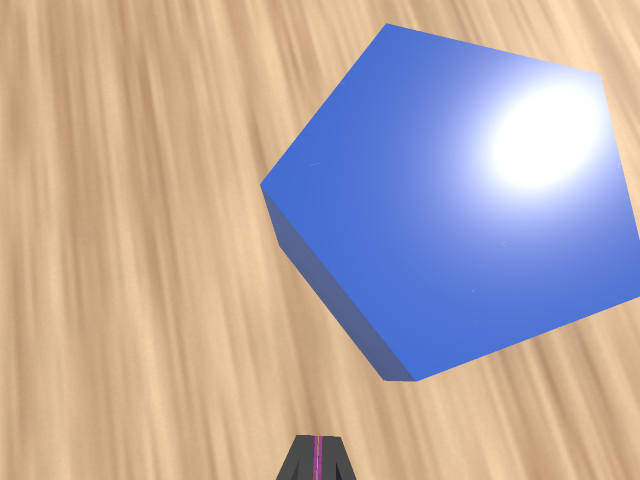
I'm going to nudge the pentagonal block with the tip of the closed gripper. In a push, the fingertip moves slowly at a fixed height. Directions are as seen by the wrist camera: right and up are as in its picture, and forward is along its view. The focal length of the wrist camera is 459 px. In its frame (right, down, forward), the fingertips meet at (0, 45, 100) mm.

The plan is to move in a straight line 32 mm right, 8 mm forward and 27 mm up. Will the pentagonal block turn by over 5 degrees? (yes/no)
yes
